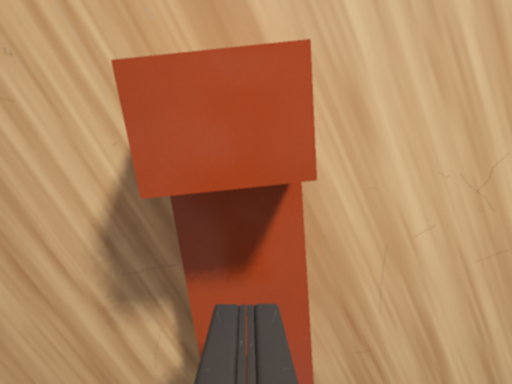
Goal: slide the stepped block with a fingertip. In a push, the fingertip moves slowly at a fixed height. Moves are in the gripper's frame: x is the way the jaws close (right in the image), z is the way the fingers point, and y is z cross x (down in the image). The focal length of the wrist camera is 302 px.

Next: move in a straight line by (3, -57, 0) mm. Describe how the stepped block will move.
It slides along with almost no turn.
